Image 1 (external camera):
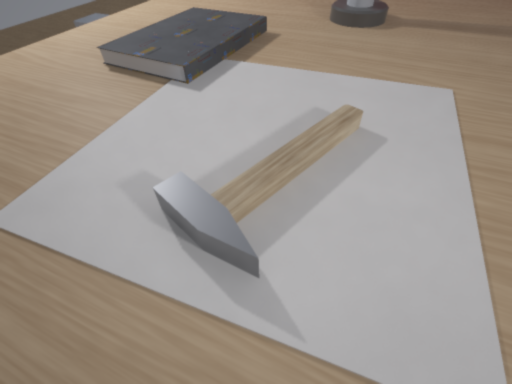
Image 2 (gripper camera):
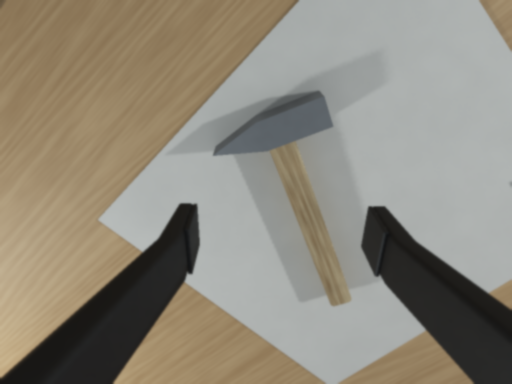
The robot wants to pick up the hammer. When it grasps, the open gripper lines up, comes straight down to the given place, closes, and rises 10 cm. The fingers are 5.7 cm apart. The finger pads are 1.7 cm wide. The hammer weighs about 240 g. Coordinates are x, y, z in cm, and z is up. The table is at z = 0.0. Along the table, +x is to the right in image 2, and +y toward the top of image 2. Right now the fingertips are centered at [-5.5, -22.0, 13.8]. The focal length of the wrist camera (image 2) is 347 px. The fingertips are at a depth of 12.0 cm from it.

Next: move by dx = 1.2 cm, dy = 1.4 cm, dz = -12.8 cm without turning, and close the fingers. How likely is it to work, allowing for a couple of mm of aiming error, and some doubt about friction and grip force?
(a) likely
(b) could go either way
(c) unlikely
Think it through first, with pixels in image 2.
Open fingertips: [244, 104] and [330, 105]
Their height above the table: 1.0 cm
Way in: clear.
The fingers overlap it by 1.1 cm from their tips.
They meet a corner or a slope.
That's too steep for friction to hold.
Answer: c
